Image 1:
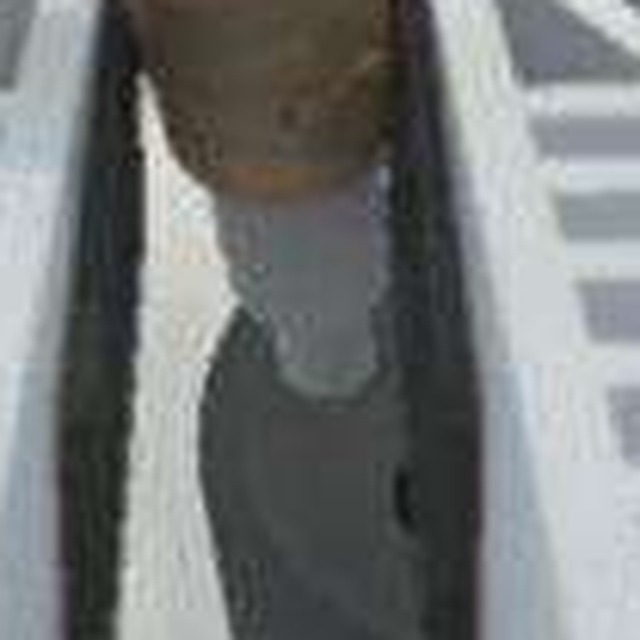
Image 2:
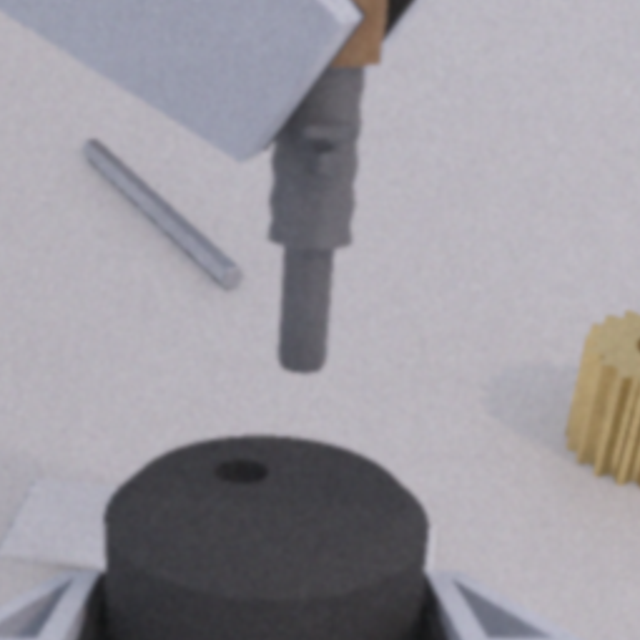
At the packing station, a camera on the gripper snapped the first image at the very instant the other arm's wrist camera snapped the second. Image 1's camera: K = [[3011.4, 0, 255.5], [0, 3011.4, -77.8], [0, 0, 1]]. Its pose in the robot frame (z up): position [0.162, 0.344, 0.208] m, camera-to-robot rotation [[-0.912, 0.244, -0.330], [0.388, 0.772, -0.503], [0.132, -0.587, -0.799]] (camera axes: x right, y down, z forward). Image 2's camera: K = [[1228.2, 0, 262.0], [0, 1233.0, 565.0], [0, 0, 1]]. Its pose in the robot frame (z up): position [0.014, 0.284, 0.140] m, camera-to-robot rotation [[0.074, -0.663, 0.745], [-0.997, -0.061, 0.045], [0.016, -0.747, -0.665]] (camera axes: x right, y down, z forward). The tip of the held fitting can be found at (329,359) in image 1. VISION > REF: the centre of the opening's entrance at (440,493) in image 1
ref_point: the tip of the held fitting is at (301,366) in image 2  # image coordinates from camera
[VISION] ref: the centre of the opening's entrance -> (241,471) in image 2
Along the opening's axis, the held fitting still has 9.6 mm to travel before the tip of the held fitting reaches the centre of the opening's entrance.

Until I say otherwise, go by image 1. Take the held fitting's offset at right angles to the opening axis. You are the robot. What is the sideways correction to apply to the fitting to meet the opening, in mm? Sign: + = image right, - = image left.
+5.3 mm
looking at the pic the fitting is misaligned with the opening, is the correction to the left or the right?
to the right
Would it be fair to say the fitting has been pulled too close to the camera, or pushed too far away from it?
pushed
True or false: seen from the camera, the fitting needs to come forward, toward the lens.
True
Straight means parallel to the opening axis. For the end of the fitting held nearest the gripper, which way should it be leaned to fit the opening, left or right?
right
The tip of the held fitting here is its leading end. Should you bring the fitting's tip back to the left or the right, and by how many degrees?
The left, 2°
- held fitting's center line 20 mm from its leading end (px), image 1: (293,178)
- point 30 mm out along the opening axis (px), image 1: (436,241)
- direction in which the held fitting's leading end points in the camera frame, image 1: [0.10, 0.52, 0.85]
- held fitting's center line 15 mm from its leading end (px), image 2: (311,206)
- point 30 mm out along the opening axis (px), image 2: (249,151)
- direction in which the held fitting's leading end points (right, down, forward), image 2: [-0.05, 0.88, 0.47]
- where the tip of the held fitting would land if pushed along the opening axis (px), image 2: (296,458)
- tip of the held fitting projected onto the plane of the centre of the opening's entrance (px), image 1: (336,433)
